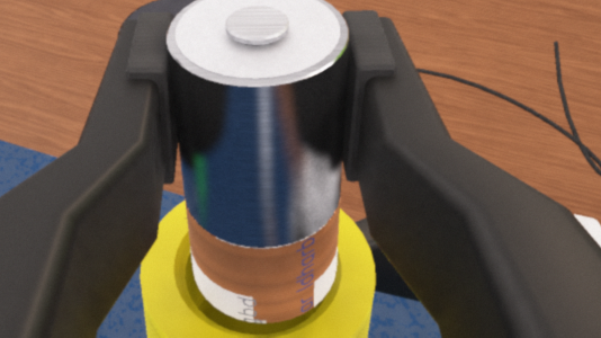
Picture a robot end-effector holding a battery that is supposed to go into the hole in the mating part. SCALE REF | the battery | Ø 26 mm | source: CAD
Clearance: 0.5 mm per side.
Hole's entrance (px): (257, 263)
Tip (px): (264, 260)
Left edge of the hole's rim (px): (185, 261)
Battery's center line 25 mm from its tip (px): (261, 158)
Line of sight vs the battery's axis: 39°
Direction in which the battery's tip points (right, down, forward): [0.04, 0.84, 0.55]
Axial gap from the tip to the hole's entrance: 3.1 mm
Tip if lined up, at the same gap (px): (257, 251)
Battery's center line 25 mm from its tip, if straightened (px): (266, 156)
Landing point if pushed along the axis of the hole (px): (264, 271)
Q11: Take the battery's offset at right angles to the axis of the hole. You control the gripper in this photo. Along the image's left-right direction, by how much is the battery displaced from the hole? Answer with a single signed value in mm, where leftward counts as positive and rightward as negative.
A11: -1.3 mm
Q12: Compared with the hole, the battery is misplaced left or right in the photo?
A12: Right
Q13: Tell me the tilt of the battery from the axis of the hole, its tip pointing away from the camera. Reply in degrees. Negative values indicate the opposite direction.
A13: +1
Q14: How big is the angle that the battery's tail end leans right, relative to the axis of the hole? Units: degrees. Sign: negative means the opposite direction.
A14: -2
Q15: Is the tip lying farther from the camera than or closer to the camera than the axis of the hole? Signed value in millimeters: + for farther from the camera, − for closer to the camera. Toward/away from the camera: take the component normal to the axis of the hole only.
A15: -1.9
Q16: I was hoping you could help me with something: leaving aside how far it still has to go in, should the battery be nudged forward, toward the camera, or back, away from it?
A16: back
